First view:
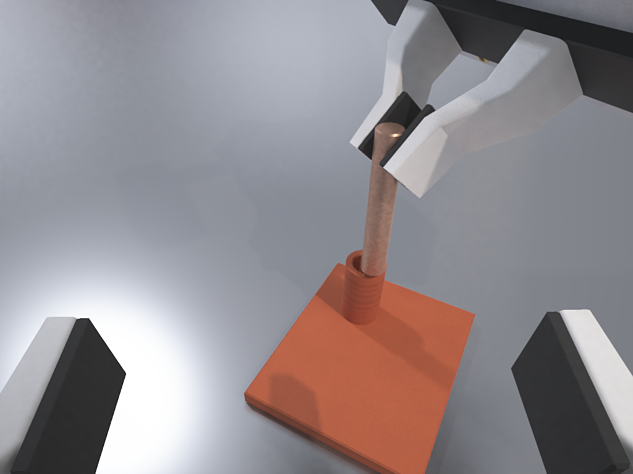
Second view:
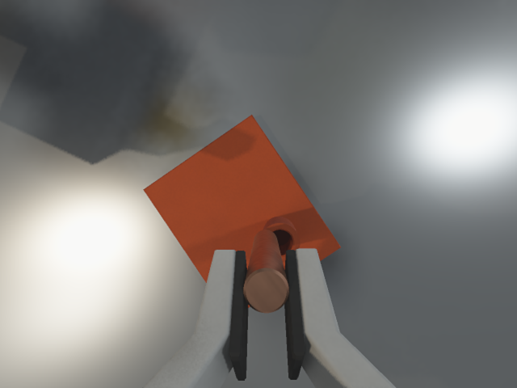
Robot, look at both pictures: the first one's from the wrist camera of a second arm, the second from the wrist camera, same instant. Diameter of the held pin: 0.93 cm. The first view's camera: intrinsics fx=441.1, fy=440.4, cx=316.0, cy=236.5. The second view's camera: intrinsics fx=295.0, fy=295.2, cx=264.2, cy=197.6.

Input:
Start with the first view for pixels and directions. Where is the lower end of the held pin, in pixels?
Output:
(372, 268)

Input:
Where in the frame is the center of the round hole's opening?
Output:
(366, 263)

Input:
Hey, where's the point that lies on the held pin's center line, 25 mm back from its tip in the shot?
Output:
(379, 215)

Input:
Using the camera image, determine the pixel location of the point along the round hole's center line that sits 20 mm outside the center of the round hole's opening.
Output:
(371, 223)

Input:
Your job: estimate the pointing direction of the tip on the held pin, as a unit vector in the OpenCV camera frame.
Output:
[-0.01, 0.78, 0.62]

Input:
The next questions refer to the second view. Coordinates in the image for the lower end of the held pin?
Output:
(265, 241)

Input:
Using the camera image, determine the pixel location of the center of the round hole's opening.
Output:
(279, 242)

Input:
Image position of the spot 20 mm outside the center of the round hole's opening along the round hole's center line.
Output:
(280, 253)

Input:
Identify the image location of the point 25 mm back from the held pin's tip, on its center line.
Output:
(265, 255)

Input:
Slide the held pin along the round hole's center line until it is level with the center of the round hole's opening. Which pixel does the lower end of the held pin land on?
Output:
(265, 240)

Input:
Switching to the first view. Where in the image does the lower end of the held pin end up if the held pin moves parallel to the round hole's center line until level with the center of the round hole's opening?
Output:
(372, 273)

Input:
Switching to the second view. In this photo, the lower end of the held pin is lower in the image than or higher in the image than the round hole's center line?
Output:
higher

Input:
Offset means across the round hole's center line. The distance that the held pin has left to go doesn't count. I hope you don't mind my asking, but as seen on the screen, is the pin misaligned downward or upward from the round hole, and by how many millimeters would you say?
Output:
Upward, 1.1 mm

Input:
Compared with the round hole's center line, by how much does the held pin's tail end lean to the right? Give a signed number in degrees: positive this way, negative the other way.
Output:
+2

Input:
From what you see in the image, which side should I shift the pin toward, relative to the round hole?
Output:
The right

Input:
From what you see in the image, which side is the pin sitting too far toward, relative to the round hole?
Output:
The left

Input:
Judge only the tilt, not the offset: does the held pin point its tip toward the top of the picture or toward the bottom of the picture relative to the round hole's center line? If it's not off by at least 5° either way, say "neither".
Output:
neither

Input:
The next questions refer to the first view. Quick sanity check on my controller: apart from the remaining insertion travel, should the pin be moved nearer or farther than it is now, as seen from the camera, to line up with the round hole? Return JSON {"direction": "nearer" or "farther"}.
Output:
{"direction": "farther"}

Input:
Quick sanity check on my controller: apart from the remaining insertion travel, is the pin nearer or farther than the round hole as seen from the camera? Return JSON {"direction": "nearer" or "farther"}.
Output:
{"direction": "nearer"}

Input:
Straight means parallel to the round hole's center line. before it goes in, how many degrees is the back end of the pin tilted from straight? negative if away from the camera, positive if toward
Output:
-2°
